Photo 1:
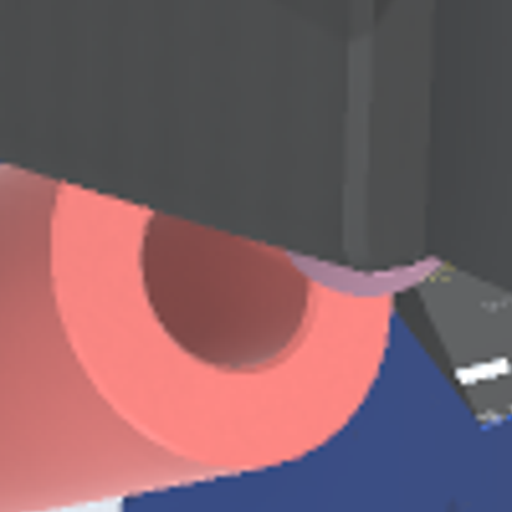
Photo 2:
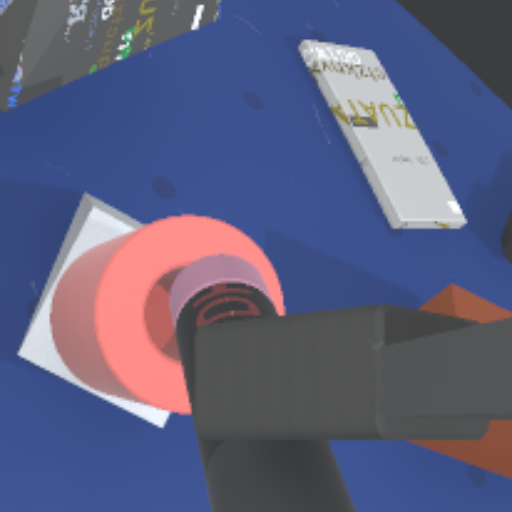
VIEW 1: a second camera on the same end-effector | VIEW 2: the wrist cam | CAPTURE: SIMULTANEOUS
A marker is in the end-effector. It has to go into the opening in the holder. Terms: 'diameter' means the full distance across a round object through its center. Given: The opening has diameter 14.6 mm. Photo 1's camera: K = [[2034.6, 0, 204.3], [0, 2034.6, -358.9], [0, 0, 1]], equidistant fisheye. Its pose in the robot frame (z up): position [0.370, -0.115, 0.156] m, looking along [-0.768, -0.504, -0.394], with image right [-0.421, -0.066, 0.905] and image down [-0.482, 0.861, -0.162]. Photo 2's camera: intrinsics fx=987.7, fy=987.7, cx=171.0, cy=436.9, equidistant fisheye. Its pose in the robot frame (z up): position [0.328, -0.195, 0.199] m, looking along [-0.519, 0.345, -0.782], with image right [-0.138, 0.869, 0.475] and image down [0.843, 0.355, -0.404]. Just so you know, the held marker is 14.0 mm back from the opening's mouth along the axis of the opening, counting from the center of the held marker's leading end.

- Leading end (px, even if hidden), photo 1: (364, 206)
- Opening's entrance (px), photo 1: (232, 269)
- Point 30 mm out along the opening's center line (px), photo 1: (496, 168)
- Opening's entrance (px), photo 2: (193, 314)
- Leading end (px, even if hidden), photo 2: (217, 295)
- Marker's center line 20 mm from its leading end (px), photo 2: (240, 372)
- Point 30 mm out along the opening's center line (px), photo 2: (269, 310)
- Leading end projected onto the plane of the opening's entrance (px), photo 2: (186, 299)
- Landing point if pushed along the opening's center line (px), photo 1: (252, 249)

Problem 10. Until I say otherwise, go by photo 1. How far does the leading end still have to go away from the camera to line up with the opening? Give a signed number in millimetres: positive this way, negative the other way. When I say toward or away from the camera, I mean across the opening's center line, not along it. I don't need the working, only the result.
-2.3

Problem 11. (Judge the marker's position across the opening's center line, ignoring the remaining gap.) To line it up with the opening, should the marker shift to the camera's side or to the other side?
the camera's side

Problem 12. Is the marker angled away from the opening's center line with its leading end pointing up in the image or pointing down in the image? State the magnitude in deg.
10.7° down

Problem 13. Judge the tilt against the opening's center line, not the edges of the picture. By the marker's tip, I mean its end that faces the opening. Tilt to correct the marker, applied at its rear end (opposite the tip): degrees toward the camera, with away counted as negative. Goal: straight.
-28.4°

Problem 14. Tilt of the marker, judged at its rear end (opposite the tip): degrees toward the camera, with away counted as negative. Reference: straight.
28.4°

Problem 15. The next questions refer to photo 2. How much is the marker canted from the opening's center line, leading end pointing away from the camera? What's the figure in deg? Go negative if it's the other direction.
+12.6

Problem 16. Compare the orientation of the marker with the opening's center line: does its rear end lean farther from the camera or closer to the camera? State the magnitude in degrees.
12.6° closer
